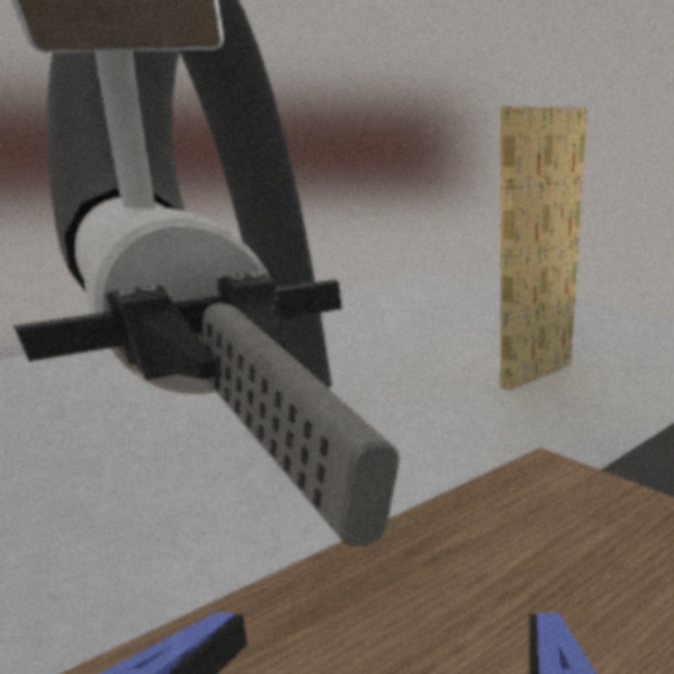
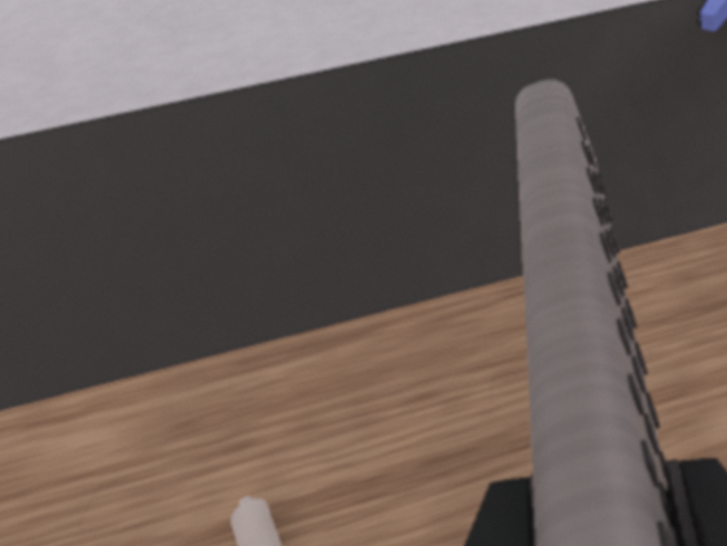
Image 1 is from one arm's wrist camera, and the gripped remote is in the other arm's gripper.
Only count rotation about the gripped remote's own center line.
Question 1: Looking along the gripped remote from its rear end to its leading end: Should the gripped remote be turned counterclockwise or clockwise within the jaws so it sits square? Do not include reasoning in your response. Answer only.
clockwise

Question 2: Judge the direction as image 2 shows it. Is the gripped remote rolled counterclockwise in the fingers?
yes
